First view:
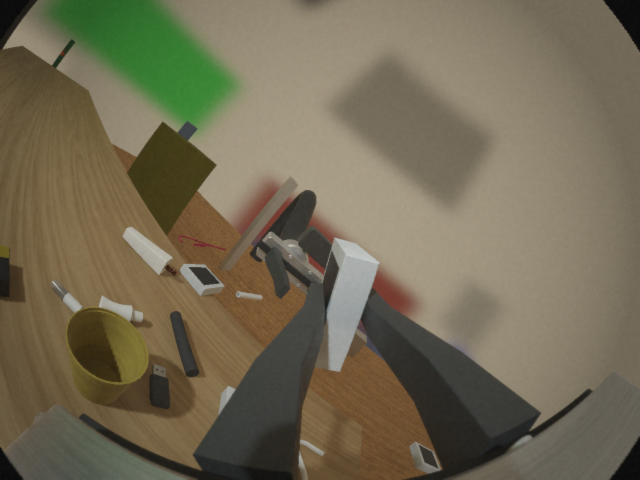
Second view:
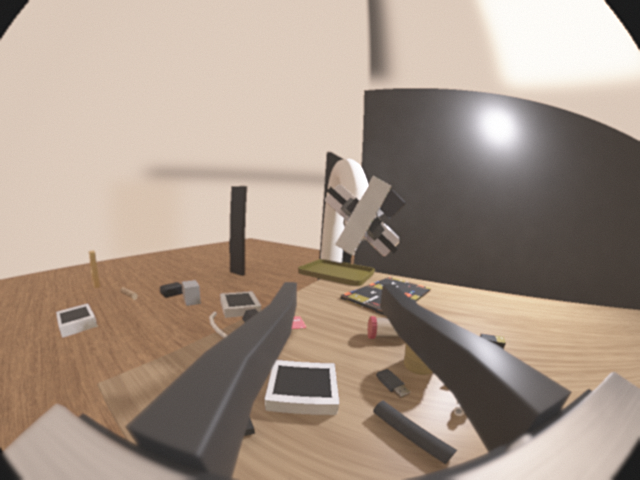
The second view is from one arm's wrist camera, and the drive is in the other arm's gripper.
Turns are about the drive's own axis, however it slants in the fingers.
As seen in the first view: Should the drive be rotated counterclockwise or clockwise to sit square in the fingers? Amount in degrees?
Counterclockwise, 13°
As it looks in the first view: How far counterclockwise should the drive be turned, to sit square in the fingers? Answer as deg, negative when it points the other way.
13
